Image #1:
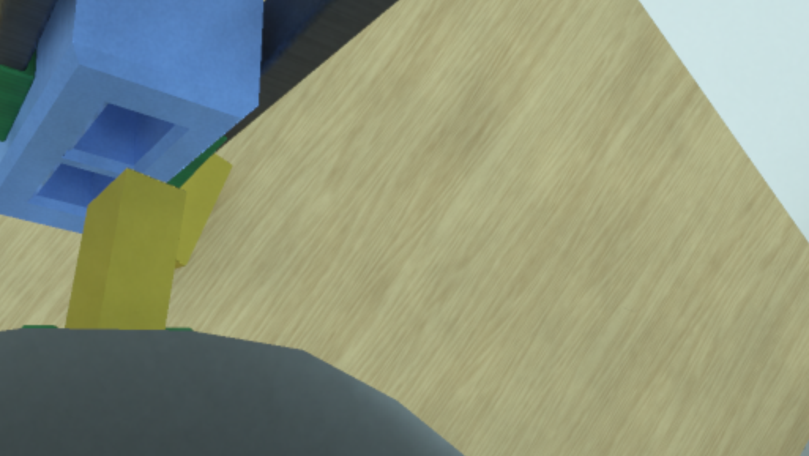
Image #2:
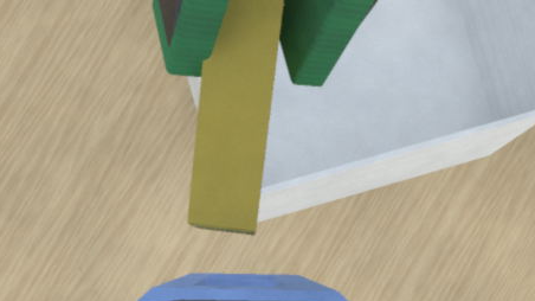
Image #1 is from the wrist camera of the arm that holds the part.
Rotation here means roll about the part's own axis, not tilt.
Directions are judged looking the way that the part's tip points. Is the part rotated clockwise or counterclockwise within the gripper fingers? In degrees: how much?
Clockwise, 24°

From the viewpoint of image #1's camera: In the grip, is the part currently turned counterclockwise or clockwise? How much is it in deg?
Clockwise, 24°

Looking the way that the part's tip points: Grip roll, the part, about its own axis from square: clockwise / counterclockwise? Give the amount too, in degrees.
Clockwise, 24°
